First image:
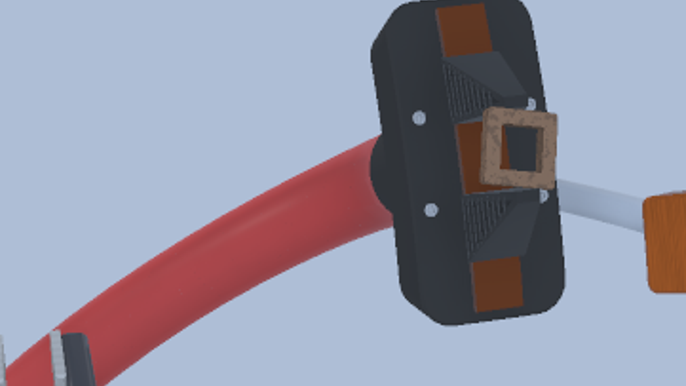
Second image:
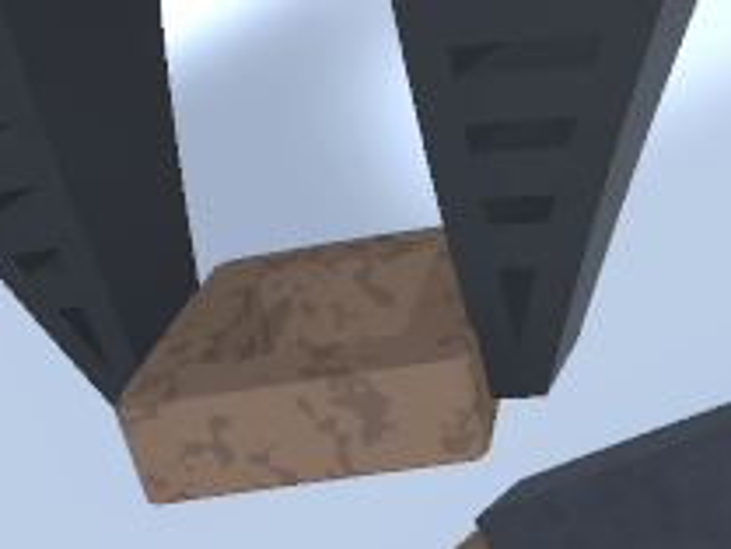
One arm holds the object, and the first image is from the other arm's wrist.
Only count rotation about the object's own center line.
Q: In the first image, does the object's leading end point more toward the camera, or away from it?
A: toward
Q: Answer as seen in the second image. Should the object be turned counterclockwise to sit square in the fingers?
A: no
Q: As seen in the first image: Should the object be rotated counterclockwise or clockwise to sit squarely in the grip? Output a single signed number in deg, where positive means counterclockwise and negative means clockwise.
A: +12
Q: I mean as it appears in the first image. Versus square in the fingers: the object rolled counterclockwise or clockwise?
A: clockwise
